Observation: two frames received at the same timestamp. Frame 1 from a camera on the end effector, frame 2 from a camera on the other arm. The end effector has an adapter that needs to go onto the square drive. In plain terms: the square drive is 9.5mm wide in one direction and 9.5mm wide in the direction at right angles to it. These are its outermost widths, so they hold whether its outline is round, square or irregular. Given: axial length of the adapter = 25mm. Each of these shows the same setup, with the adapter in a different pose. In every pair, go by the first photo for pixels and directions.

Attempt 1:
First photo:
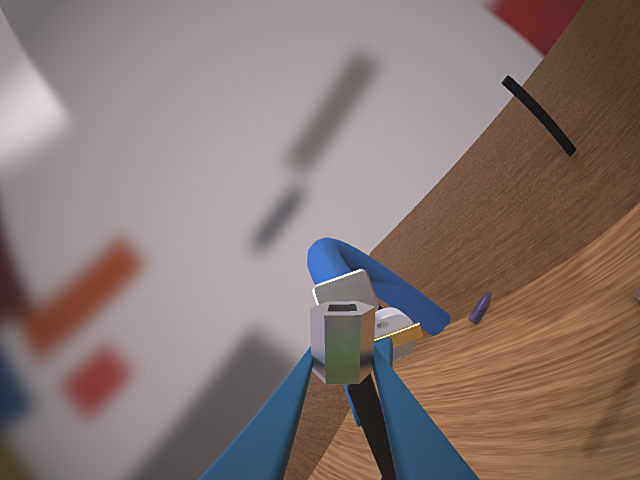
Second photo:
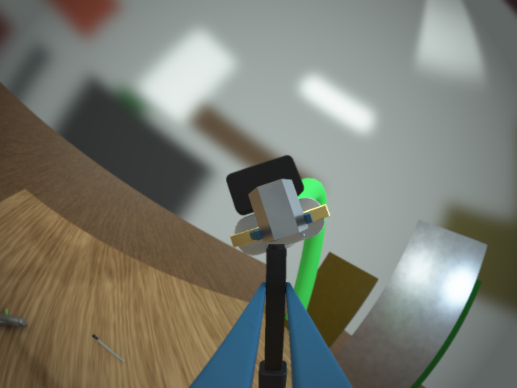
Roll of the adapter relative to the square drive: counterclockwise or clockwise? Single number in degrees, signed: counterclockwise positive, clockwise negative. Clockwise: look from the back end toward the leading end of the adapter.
0
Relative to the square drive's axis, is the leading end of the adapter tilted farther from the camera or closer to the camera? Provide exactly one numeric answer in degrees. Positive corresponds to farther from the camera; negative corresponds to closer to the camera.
3
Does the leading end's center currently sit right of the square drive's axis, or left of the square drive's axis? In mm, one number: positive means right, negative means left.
-5
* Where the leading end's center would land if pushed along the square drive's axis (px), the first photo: (345, 380)

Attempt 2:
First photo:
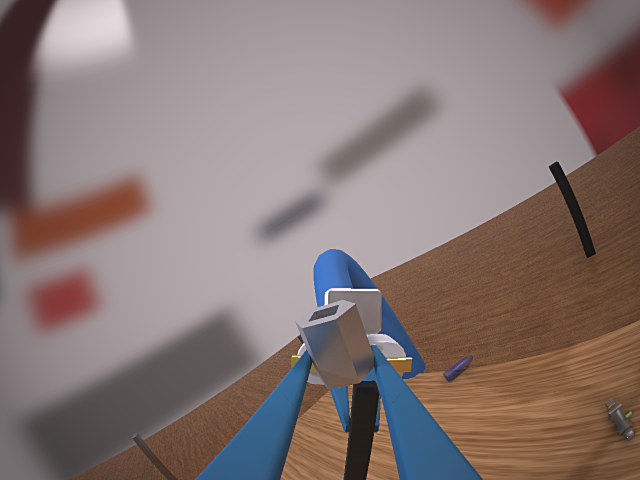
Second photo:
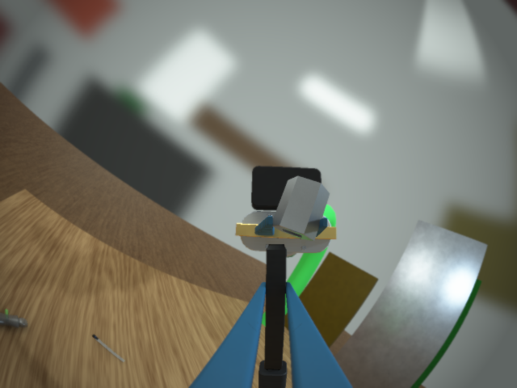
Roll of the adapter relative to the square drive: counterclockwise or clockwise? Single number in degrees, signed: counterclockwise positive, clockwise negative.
-8
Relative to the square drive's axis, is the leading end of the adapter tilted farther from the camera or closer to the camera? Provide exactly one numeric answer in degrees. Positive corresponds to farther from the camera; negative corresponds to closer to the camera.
9
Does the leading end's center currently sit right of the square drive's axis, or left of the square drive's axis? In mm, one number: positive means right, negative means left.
-8
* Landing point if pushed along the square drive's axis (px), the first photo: (346, 384)

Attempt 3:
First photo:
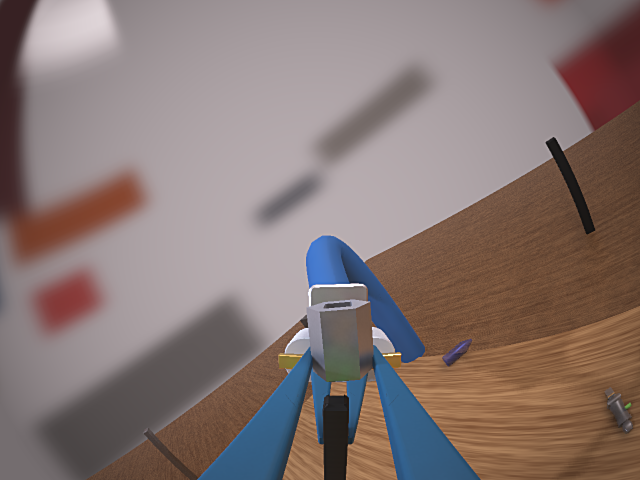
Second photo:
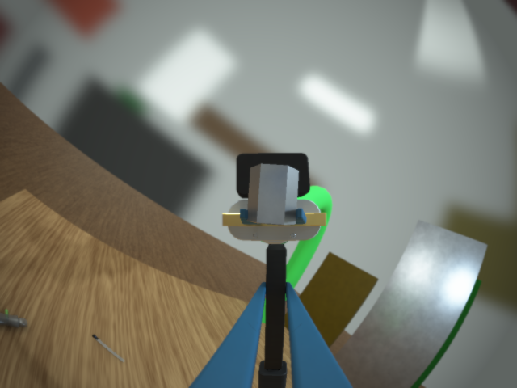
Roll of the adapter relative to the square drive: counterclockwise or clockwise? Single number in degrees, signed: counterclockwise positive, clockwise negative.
0
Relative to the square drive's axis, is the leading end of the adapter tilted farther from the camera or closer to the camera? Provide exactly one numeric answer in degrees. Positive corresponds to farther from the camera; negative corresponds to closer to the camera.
-4
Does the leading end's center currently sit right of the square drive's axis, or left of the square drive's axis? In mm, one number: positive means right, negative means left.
3
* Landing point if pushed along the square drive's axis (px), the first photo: (343, 392)

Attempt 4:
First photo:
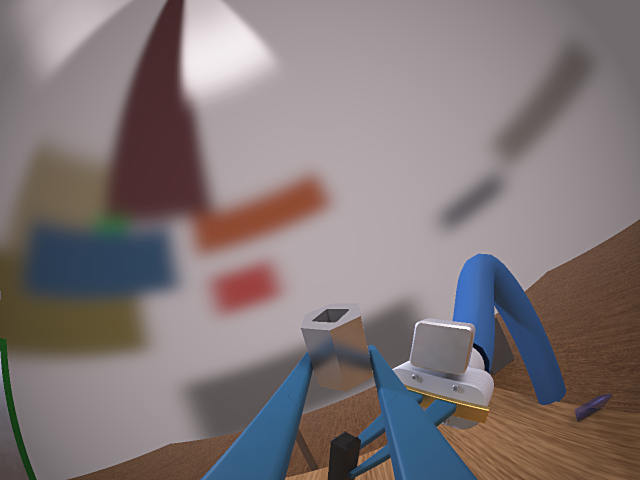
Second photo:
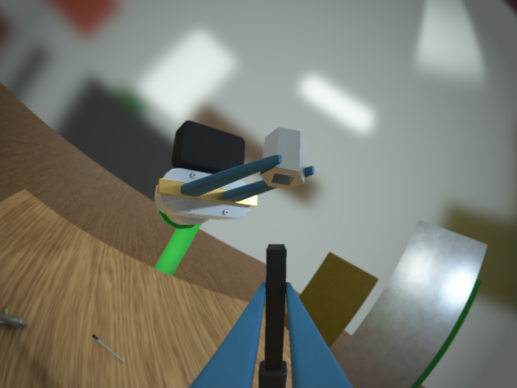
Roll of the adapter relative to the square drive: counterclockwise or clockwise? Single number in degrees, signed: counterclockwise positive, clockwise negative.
11
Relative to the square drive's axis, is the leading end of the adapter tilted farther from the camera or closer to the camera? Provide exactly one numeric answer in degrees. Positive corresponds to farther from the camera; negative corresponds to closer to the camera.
9
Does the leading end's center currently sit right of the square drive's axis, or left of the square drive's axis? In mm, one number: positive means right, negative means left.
-3
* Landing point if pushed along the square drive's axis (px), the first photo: (340, 434)

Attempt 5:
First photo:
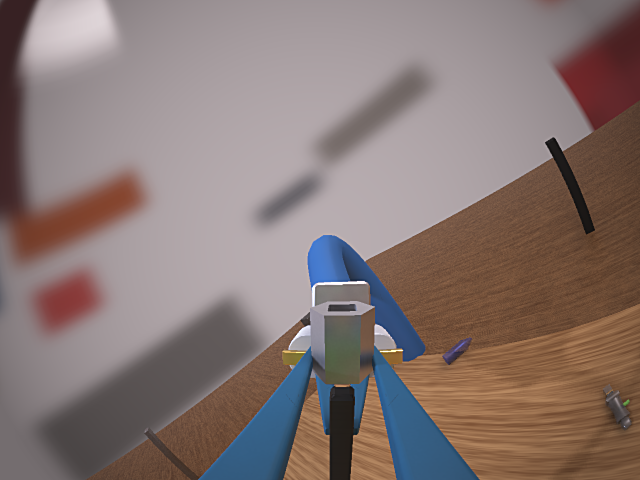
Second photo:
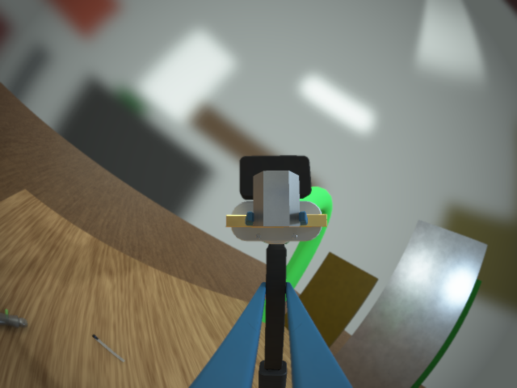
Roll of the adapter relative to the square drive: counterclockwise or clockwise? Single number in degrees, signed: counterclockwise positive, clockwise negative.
0
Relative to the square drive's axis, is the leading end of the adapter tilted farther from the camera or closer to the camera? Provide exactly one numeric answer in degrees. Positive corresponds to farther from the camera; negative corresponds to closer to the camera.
0
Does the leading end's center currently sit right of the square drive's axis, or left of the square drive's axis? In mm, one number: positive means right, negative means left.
0
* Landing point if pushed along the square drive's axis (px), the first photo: (342, 390)
